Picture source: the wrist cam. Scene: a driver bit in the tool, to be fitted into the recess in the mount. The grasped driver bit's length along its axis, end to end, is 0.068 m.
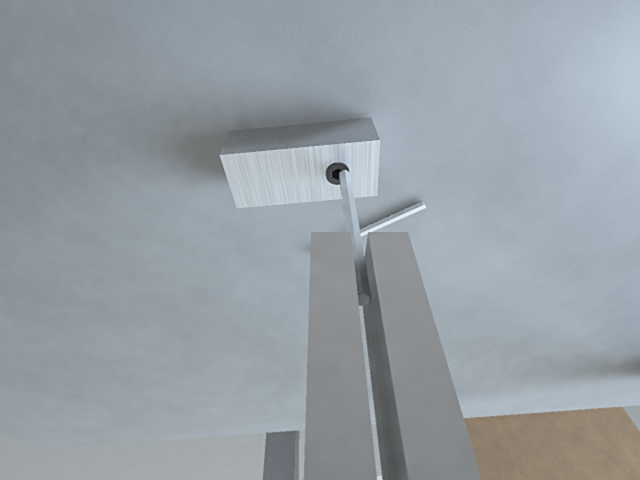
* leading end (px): (344, 174)
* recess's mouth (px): (337, 174)
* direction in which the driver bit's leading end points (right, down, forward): [0.01, -0.58, 0.81]
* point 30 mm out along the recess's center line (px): (344, 221)
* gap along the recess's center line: 2.2 mm
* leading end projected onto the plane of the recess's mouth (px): (344, 171)
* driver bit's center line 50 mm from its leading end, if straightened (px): (361, 268)
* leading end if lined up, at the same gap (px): (338, 177)
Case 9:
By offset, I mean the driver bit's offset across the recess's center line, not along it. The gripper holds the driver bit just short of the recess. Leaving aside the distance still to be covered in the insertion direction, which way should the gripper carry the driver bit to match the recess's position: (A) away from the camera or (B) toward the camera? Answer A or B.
A
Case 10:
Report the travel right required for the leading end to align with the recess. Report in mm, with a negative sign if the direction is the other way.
-2.7
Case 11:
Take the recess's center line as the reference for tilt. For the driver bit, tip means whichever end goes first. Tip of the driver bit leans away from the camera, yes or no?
Yes
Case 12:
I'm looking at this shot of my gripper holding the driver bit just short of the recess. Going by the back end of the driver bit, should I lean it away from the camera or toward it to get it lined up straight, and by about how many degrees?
Away from the camera, 8°
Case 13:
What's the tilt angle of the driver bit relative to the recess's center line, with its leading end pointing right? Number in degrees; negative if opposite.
+1
